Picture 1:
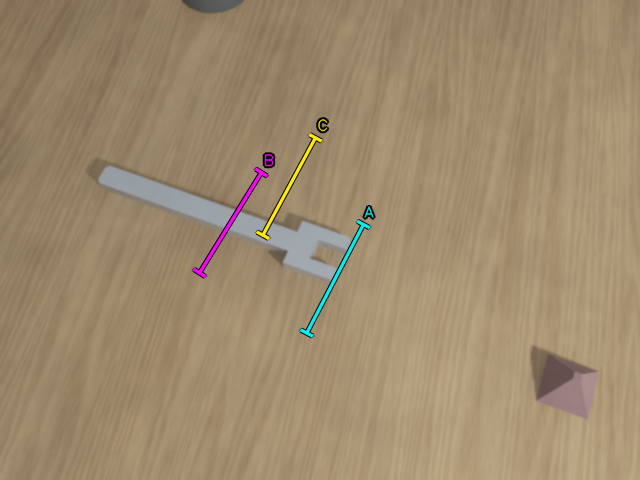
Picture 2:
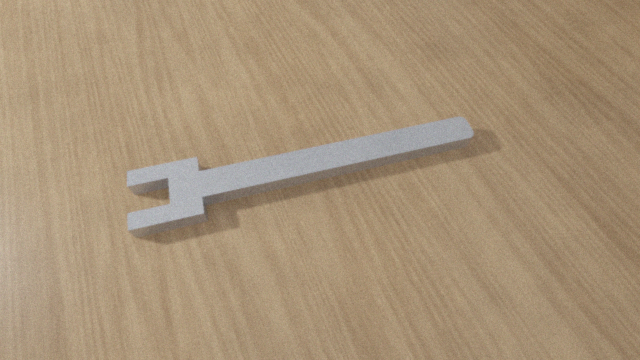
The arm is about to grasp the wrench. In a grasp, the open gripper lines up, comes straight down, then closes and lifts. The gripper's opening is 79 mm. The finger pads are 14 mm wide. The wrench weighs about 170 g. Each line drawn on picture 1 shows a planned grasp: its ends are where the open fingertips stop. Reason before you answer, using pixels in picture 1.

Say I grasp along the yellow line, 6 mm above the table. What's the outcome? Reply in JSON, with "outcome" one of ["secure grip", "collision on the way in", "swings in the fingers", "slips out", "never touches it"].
Open fingertips: [262, 235] and [315, 137]
Way in: a finger hits the wrench at [270, 236].
Answer: {"outcome": "collision on the way in"}
